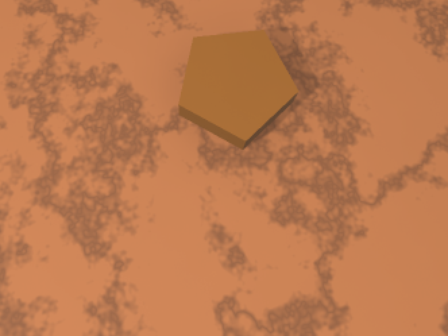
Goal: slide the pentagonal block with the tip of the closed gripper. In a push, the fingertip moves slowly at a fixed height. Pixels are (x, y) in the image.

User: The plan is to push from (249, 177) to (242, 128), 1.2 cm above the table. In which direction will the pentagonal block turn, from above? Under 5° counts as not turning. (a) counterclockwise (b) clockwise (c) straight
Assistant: c
